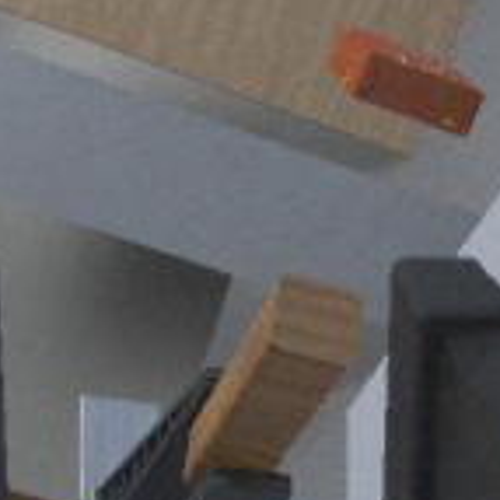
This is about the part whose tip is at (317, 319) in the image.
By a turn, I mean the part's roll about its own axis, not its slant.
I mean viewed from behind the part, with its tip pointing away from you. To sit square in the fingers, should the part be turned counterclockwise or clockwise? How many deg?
10.0° clockwise
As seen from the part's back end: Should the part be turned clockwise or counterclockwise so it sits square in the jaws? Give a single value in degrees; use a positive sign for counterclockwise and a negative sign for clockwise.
-10.0
